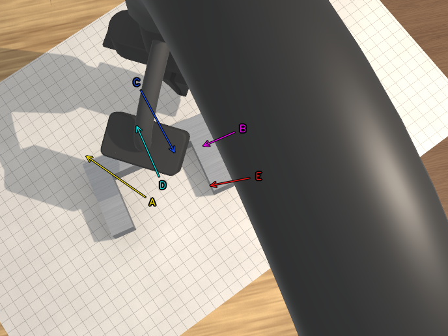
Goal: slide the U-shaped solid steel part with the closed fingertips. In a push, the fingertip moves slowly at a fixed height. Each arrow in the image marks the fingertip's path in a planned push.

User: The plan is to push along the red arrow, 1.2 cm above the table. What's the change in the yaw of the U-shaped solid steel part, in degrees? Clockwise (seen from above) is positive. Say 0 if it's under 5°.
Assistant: 8
